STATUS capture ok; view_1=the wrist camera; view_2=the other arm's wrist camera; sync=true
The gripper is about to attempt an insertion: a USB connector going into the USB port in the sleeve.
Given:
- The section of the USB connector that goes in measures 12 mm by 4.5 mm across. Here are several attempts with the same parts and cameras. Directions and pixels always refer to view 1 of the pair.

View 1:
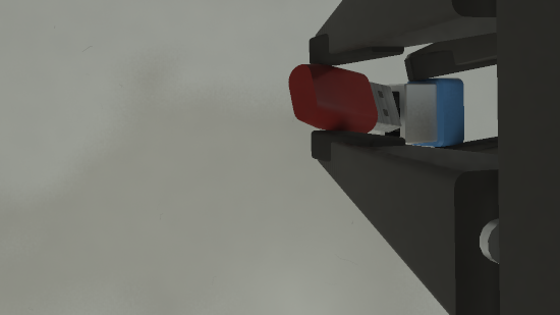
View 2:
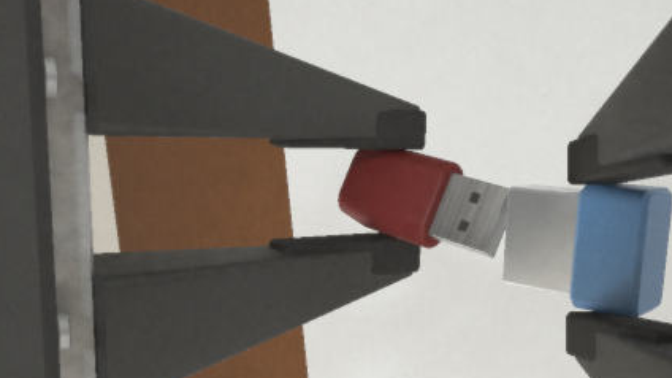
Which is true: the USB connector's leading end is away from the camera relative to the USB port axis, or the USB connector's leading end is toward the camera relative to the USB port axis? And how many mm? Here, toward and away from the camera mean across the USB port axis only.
toward, 1.3 mm
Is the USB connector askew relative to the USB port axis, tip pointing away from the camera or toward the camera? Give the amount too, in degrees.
away, 4°
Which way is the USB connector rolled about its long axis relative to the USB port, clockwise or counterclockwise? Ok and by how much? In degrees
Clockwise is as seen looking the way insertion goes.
counterclockwise, 23°
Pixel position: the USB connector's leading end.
(389, 109)

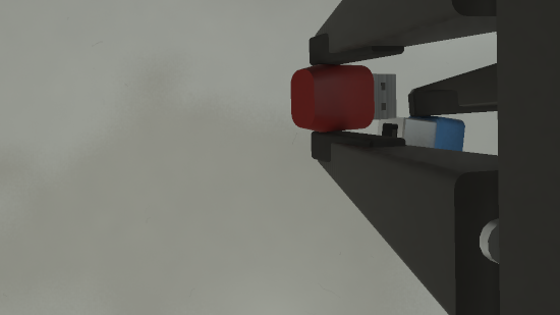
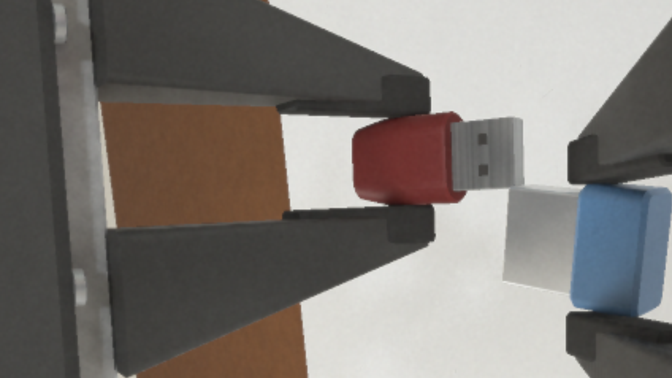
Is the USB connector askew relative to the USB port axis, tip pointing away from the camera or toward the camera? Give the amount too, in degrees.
away, 6°
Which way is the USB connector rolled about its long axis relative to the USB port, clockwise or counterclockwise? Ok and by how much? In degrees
counterclockwise, 2°
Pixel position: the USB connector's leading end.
(389, 96)

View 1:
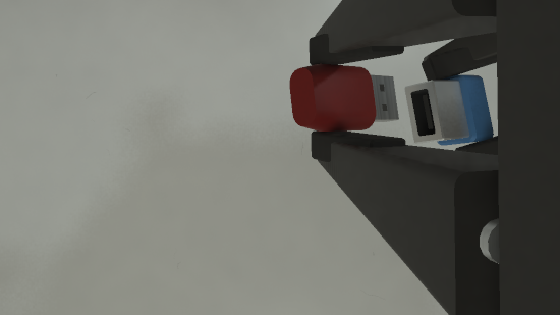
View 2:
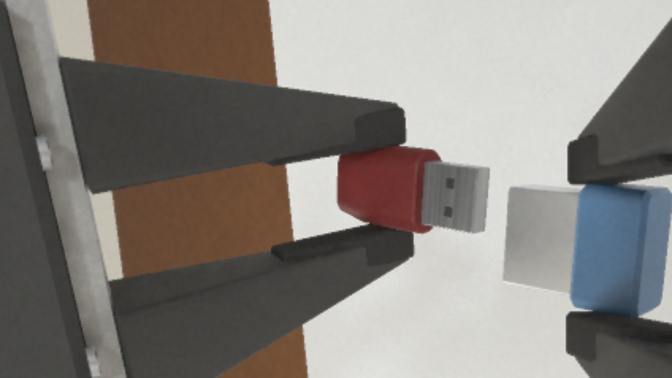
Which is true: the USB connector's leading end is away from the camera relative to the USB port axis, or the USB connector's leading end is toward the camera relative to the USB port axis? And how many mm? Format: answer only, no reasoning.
away, 3.6 mm
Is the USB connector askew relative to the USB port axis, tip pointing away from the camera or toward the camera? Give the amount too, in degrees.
0°
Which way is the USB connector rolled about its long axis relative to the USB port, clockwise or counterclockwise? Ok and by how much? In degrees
clockwise, 1°
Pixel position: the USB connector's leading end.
(389, 99)

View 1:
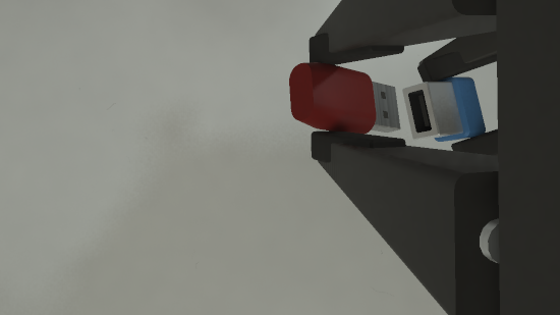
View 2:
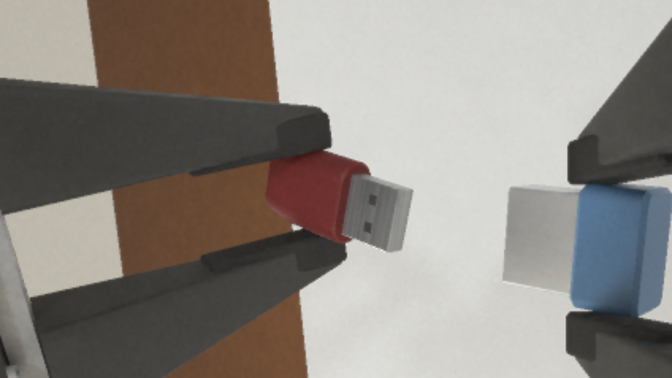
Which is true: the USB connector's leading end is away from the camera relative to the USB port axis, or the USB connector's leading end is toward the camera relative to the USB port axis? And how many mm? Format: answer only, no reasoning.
toward, 5.6 mm
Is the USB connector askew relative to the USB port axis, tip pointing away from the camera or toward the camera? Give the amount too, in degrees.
toward, 1°
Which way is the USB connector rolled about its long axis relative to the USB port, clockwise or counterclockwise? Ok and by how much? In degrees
counterclockwise, 1°
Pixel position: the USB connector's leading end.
(391, 109)

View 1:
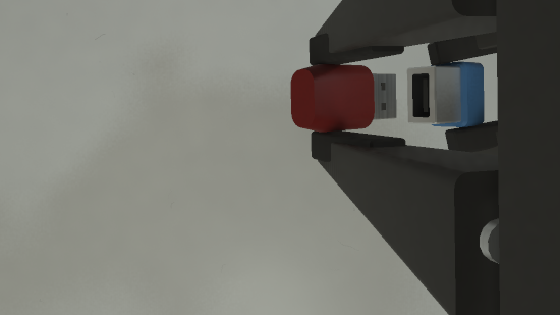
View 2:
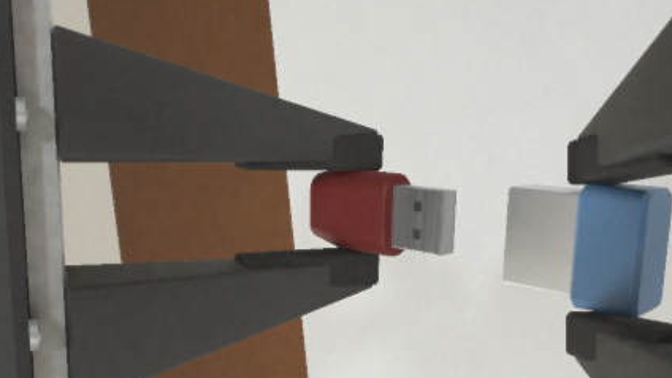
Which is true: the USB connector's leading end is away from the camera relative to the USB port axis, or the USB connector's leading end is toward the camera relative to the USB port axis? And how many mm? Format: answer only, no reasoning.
0.0 mm
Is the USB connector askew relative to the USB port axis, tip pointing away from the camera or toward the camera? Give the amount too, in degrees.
0°
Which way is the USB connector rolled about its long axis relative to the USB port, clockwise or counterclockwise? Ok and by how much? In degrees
0°
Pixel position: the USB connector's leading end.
(389, 96)
